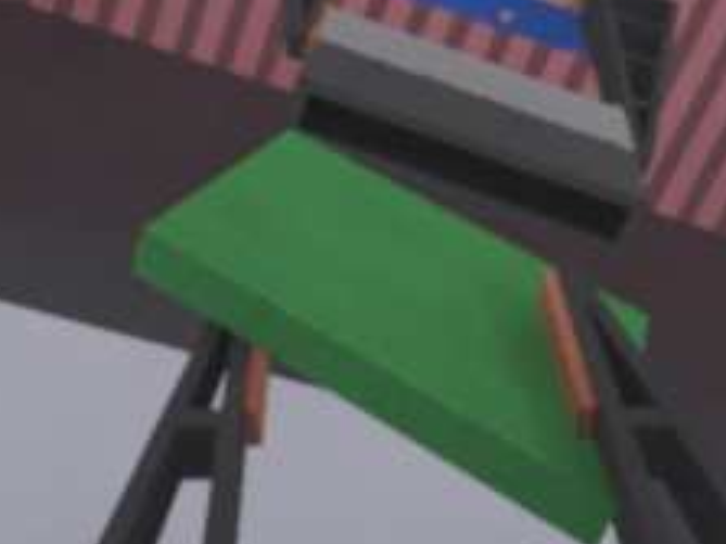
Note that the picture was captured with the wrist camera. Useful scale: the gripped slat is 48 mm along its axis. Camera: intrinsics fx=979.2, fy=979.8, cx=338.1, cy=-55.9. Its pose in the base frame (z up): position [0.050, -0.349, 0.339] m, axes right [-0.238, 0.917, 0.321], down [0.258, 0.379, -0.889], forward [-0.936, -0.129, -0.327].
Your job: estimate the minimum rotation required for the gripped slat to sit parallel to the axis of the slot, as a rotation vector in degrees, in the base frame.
[-1, 5, 15]
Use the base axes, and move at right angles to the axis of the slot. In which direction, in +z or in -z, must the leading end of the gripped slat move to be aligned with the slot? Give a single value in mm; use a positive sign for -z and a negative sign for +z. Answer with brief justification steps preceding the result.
Move right ≈ 0.8 mm, along [-0.09, 0.95, 0.29]
Move away from the camera ≈ 4.0 mm, along [-0.02, 0.29, -0.96]
z: 0.8 × 0.29 + 4.0 × -0.96 = -3.6 mm
Answer: 3.6
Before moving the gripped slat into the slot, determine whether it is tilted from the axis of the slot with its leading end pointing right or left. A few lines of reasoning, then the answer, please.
Leading end at (451, 233)
30 mm back along its center line: (396, 314)
If it were straight, that would be at (441, 355)
The difference has a component of 47.6 px left
At about 7.21 px/mm, that's 47.6 / 7.21 = 6.6 mm
Its rear end leans asin(6.6 / 30) = 13° that way, so its leading end points right
Answer: right
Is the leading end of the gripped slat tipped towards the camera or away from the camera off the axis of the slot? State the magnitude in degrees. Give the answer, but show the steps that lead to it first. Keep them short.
Leading end at (451, 233)
30 mm back along its center line: (396, 314)
If it were straight, that would be at (441, 355)
The difference has a component of 29.5 px towards the camera
At about 6.02 px/mm, that's 29.5 / 6.02 = 4.9 mm
Its rear end leans asin(4.9 / 30) = 9° that way, so its leading end points away from the camera
Answer: 9° away
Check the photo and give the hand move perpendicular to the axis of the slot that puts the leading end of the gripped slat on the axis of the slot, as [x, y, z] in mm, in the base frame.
[-0.2, 2.0, -3.5]
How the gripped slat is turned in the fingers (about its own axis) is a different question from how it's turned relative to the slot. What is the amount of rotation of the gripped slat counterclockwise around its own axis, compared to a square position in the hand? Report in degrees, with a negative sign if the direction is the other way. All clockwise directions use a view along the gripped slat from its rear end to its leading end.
-21
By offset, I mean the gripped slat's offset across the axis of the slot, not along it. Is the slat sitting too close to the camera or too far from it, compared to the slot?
Too close
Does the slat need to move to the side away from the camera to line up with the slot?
Yes
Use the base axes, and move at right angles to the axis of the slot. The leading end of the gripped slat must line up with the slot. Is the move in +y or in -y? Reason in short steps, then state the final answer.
Move right ≈ 0.8 mm, along [-0.09, 0.95, 0.29]
Move away from the camera ≈ 4.0 mm, along [-0.02, 0.29, -0.96]
y: 0.8 × 0.95 + 4.0 × 0.29 = 1.9 mm
Answer: +y
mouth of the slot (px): (461, 167)
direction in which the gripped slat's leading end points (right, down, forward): [0.36, -0.10, 0.93]
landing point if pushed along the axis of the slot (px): (458, 149)
